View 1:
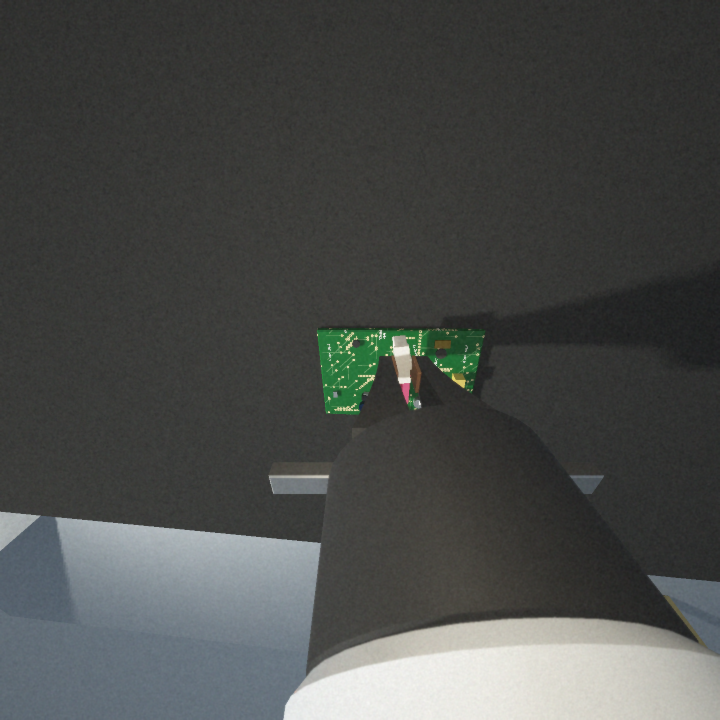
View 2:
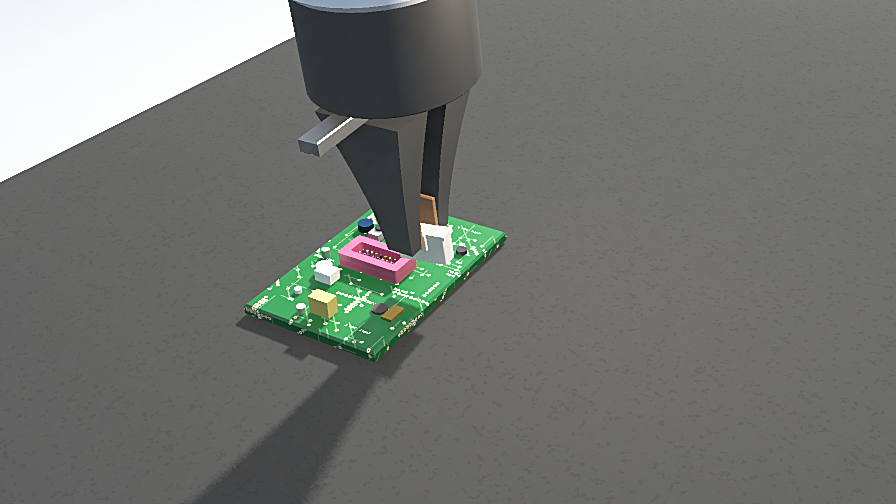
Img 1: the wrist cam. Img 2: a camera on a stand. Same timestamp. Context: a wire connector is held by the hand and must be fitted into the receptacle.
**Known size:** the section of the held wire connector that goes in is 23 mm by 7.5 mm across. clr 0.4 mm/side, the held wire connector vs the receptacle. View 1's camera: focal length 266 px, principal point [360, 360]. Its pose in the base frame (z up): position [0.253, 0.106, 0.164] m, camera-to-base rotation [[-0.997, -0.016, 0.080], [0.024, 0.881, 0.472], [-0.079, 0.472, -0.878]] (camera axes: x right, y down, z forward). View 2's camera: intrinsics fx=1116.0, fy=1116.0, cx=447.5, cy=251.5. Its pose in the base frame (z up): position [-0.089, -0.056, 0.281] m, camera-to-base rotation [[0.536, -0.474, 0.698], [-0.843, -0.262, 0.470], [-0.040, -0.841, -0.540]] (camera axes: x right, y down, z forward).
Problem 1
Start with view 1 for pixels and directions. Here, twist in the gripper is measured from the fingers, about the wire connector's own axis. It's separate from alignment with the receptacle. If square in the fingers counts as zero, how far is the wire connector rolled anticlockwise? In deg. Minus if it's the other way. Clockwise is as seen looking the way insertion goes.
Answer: +7
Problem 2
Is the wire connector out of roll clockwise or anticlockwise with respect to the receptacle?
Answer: Anticlockwise
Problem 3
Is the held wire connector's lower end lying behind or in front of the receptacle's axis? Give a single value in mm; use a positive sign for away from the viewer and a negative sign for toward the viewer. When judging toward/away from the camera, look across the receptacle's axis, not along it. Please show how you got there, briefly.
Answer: View 1: leading end at [399, 352], receptacle at [397, 384]
View 2: leading end at [427, 257], receptacle at [376, 252]
Let g be the gap along the axis, d the offset away from view 1's camera, and s the offset to the right in view 1
s ≈ 3.7 mm
In view 1 it looks -19.2 mm out along the axis: 0.55 g + 0.83 d - 0.02 s = -19.2
In view 2 it looks -3.8 mm out along the axis: 0.84 g + 0.28 d - 0.46 s = -3.8
Solving: g = 6.7 mm, d = -27.5 mm
=> -27.5
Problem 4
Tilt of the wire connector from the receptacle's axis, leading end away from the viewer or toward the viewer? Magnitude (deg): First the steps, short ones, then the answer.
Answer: If it were straight, the wire connector would be seen about 27° from end-on
It's seen about 32° from end-on
Its back end leans 32 - 27 = 5° away from the viewer, so its leading end points toward the viewer
=> 5° toward
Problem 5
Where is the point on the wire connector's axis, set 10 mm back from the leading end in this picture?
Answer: [401, 361]
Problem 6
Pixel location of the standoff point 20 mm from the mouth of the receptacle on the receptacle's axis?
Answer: [398, 402]
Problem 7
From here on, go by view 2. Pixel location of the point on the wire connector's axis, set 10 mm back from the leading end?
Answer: [423, 237]
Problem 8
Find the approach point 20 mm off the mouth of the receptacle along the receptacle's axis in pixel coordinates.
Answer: [373, 214]
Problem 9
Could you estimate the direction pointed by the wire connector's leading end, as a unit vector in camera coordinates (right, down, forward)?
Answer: [0.14, 0.83, 0.54]
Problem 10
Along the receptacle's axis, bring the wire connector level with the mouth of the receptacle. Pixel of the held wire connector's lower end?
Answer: [428, 269]
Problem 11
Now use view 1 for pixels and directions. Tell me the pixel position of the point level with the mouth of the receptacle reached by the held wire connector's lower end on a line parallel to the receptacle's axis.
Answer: [399, 347]
